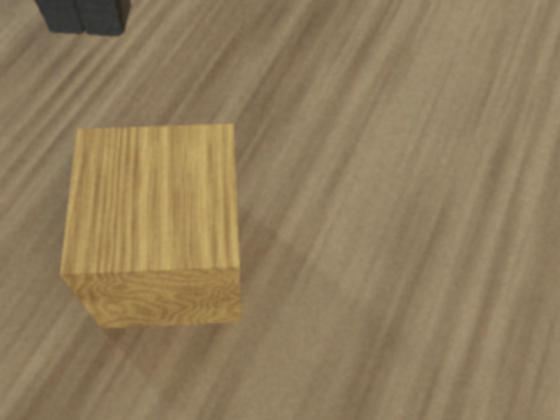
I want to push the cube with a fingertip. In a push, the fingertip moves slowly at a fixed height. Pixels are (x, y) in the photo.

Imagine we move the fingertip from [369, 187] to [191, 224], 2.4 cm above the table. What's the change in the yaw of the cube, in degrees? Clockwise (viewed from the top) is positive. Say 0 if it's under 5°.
0
